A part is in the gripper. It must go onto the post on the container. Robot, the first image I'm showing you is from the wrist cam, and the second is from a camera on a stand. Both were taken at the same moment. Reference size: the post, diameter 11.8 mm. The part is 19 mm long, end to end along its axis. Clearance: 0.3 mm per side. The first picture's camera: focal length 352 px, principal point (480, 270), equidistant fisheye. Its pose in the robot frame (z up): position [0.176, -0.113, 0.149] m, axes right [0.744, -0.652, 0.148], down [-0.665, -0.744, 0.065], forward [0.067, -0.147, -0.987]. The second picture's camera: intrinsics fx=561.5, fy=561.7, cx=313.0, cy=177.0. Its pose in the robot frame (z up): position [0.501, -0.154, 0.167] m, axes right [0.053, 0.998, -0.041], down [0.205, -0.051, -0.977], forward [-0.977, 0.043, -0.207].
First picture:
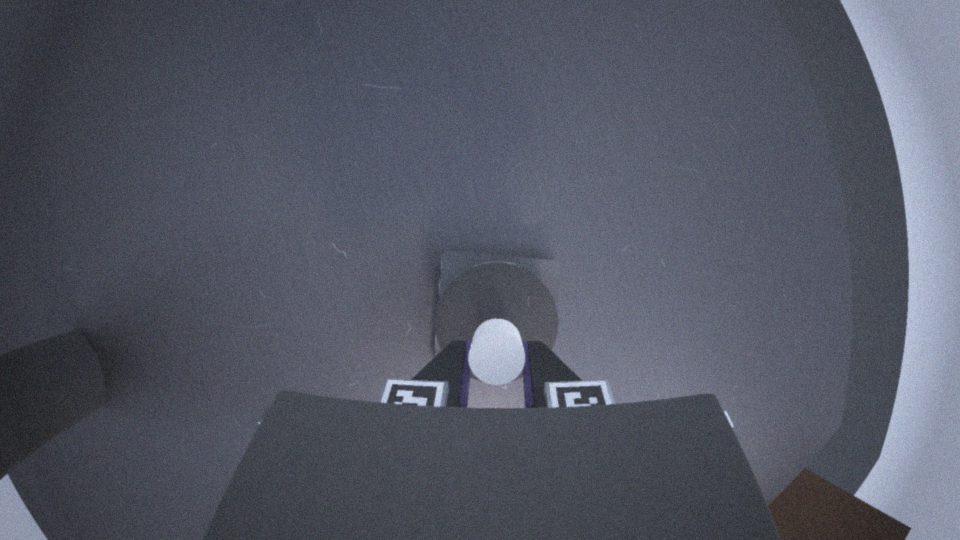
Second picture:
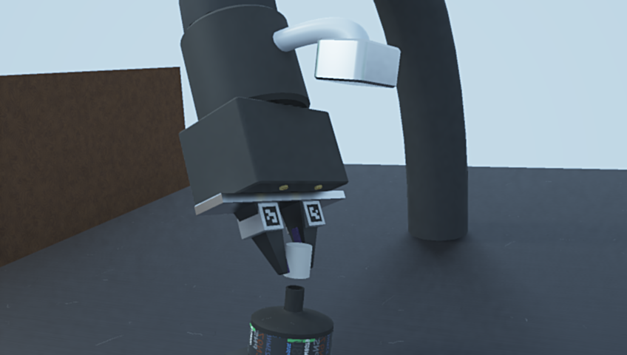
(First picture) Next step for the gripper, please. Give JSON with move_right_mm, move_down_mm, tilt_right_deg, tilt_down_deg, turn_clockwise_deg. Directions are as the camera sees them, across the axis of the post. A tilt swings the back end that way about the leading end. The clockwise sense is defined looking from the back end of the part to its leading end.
{"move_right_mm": 0.0, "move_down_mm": -0.1, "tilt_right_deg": 0, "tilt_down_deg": 0, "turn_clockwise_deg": 0}
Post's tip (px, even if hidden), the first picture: (496, 336)
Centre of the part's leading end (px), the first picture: (496, 341)
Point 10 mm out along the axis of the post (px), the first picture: (496, 343)
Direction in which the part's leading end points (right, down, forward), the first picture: [0.05, -0.05, 1.00]
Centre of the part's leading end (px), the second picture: (296, 275)
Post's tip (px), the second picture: (295, 287)
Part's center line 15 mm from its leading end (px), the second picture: (298, 252)
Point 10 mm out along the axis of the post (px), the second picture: (296, 271)
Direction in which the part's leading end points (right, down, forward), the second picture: [-0.09, 0.99, 0.06]
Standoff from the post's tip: 7 mm
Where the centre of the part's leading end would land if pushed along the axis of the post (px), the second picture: (295, 287)
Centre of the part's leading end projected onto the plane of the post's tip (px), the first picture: (496, 336)
